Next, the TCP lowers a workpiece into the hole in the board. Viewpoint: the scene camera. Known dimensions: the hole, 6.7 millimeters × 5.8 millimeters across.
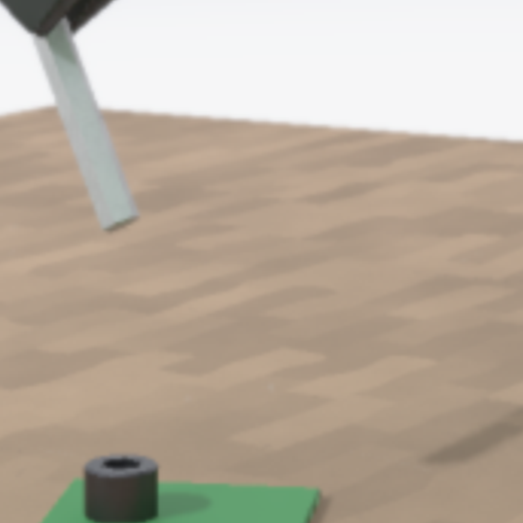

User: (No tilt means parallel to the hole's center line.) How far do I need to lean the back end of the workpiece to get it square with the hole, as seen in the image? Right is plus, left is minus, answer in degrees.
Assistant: 20°
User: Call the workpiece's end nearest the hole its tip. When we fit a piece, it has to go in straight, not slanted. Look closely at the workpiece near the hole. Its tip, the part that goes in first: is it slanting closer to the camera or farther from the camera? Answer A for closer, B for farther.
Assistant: A
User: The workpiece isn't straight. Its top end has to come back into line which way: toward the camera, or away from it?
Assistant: toward
